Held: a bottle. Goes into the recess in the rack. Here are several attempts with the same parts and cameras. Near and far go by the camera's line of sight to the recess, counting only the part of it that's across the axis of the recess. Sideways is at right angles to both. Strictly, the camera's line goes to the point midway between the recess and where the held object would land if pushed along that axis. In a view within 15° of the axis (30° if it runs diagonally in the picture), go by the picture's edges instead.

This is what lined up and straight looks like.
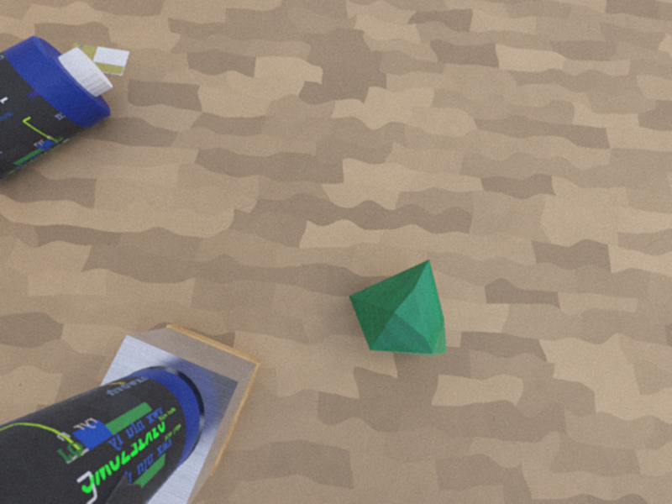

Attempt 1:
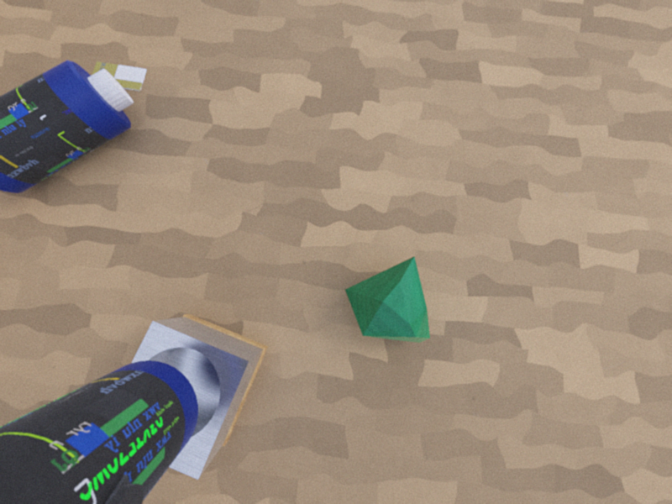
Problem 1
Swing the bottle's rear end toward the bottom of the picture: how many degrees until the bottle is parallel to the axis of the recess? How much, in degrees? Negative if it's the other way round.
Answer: -6

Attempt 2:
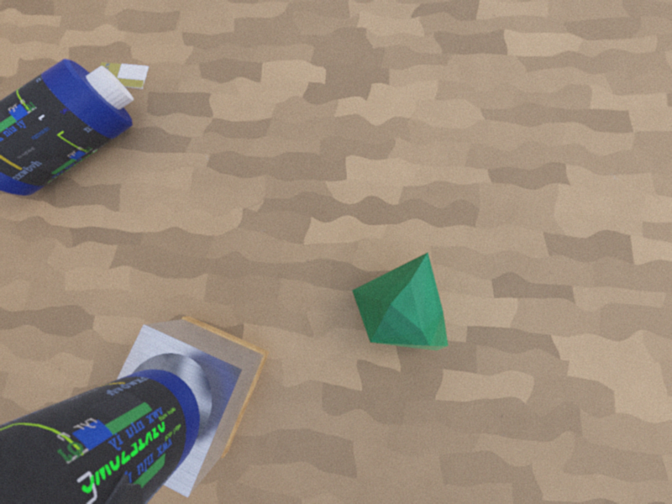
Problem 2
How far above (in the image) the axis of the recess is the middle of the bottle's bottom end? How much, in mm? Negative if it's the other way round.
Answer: -4.1
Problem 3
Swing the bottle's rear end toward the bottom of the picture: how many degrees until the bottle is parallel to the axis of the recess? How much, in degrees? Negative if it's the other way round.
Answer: -2
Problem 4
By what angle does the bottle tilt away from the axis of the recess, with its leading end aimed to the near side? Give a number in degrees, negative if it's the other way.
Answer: -4

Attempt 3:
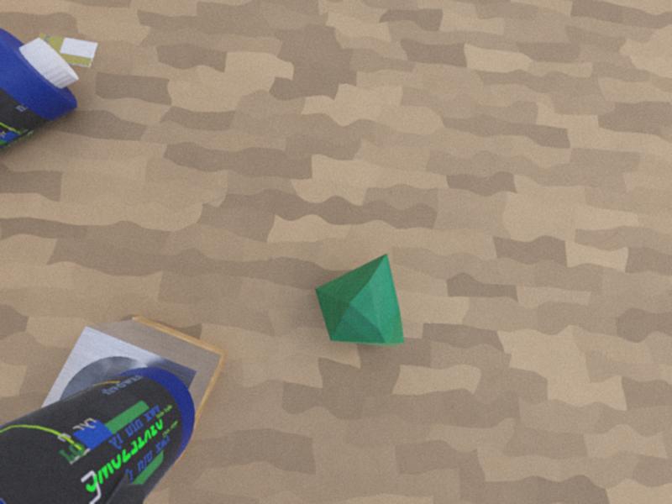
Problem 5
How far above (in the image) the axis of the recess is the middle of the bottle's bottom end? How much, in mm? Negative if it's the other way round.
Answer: -12.2
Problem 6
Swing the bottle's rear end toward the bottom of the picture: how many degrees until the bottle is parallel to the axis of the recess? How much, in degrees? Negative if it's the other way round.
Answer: -2
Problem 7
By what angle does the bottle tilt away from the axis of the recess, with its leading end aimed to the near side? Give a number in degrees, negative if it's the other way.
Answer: -1

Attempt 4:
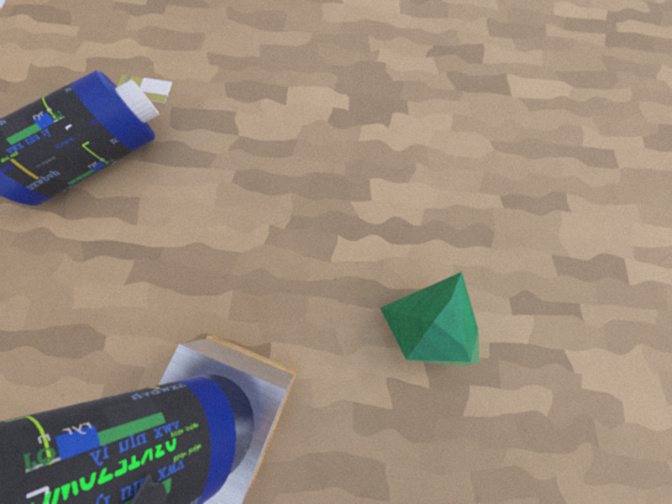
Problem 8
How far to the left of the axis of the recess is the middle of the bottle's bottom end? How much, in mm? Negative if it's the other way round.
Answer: -3.3
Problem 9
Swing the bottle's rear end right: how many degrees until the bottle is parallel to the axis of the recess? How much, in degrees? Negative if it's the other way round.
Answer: 28

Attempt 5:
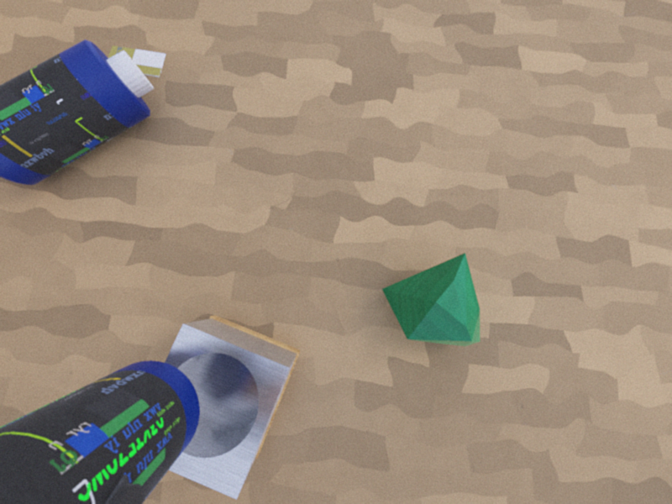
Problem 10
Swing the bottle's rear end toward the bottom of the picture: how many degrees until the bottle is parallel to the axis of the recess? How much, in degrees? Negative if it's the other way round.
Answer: -5

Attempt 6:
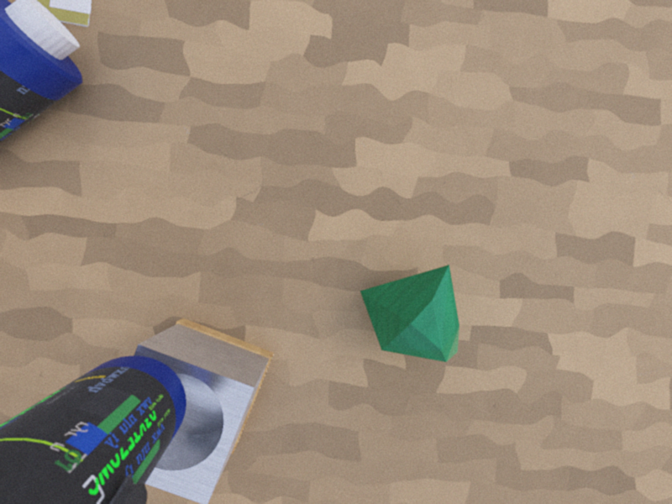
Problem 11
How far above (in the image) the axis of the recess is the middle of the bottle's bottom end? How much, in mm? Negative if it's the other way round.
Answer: 19.0
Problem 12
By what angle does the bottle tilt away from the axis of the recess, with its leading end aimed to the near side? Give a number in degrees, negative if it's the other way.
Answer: -7

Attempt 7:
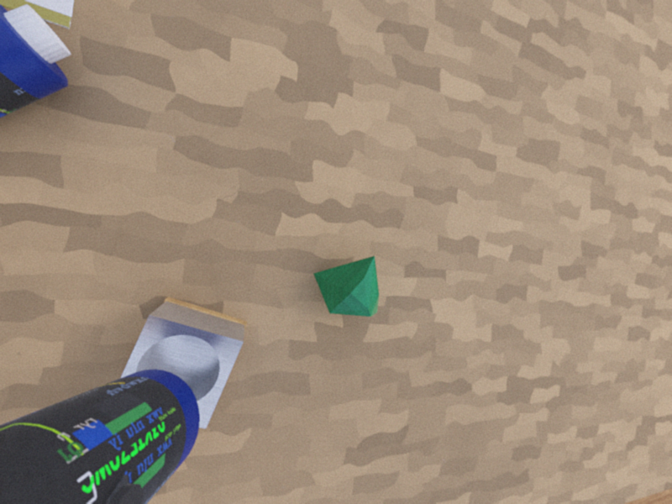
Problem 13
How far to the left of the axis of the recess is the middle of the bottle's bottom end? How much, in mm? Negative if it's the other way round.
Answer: 1.4
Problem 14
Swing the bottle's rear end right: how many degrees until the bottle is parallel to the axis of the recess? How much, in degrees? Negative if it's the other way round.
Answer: 20
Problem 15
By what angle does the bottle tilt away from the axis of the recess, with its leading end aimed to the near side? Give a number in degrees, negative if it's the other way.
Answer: -6
